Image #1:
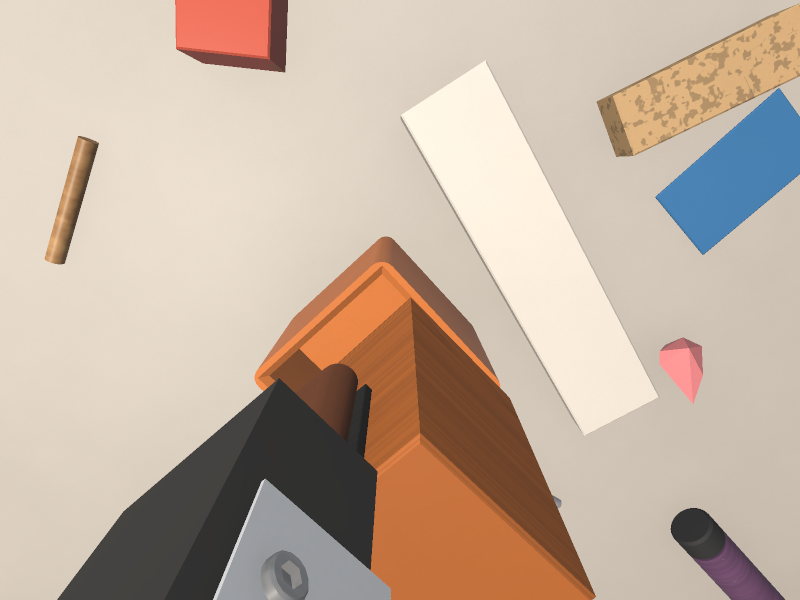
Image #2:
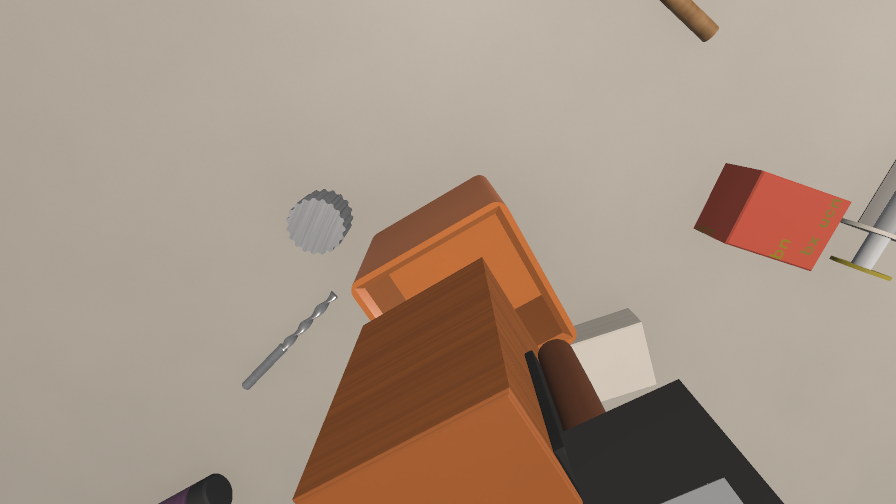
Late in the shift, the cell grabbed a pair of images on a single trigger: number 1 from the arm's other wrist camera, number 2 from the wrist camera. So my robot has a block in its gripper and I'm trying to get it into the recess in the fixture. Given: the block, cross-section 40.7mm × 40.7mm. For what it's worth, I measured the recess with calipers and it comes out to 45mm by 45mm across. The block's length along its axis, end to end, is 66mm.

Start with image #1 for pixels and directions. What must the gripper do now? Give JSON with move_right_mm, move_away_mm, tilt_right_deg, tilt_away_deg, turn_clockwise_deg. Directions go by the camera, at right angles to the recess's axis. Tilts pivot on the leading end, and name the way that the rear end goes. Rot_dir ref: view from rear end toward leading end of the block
{"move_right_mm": -8.5, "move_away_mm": -1.1, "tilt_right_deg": 0, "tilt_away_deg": -2, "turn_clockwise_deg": 1}
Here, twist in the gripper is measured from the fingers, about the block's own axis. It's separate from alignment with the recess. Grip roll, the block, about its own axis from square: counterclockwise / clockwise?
Counterclockwise
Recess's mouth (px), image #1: [377, 382]
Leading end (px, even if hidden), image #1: [407, 394]
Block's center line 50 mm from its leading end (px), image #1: [411, 524]
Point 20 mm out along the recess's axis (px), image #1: [374, 416]
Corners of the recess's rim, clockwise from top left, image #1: [267, 378], [381, 275], [487, 387], [374, 478]
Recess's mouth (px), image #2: [466, 313]
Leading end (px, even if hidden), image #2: [457, 344]
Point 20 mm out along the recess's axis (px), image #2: [472, 346]
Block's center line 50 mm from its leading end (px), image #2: [461, 466]
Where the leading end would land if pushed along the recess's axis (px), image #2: [456, 337]
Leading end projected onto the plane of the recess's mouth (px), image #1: [406, 387]
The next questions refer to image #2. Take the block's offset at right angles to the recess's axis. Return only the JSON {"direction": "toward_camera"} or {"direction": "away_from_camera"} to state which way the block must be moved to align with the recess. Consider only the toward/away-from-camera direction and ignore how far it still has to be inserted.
{"direction": "toward_camera"}
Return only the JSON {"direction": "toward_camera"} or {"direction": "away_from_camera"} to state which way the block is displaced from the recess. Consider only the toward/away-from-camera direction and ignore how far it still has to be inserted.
{"direction": "away_from_camera"}
